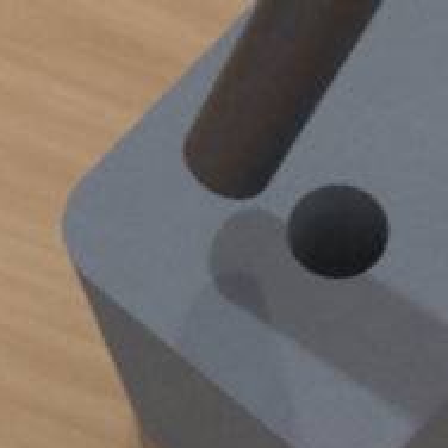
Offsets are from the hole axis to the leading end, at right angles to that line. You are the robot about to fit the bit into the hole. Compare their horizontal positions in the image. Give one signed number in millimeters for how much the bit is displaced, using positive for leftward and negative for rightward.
+9 mm
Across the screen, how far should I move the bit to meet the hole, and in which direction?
9 mm to the right
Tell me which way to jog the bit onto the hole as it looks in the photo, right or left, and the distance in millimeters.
Right, 9 millimeters
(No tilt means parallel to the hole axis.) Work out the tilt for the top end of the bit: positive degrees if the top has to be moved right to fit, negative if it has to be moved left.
-25°
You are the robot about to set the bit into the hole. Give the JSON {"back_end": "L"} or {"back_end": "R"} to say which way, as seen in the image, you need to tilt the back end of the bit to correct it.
{"back_end": "L"}
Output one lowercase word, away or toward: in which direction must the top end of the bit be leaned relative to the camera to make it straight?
toward
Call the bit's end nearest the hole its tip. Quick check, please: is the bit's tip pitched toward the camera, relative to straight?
Yes
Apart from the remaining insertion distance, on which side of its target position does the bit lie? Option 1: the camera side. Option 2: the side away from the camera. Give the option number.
2
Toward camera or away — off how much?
4 mm away from the camera.
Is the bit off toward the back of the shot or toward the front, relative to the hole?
Toward the back
